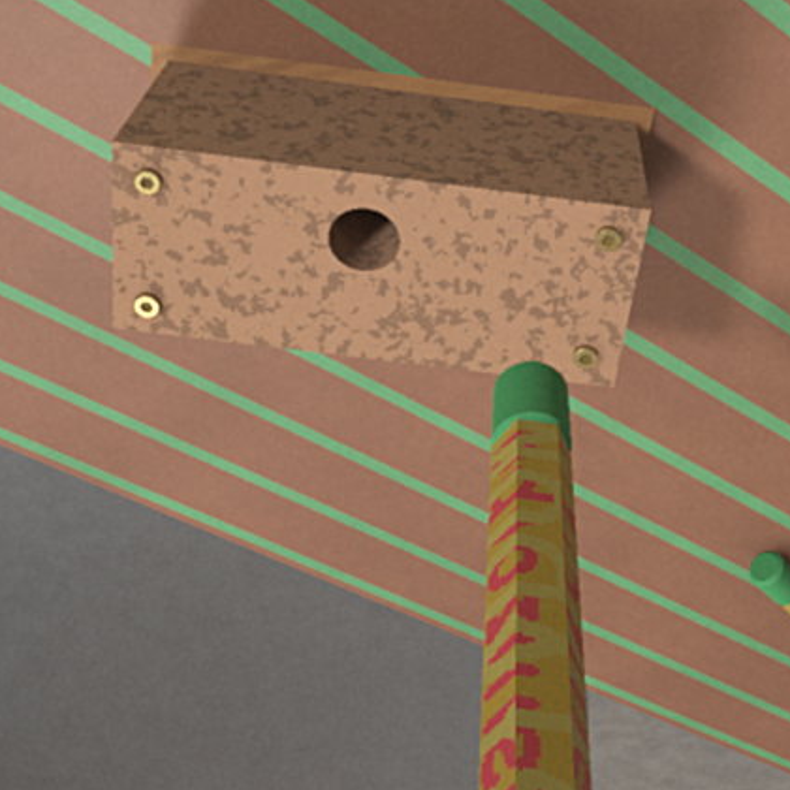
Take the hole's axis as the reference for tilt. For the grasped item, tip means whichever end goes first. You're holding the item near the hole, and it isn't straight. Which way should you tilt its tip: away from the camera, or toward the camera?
toward
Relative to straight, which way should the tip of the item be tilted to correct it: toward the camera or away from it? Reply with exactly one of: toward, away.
toward
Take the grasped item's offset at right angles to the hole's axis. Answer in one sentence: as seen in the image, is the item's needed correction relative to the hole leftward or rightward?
Its needed correction is leftward.
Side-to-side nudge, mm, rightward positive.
-25.3 mm
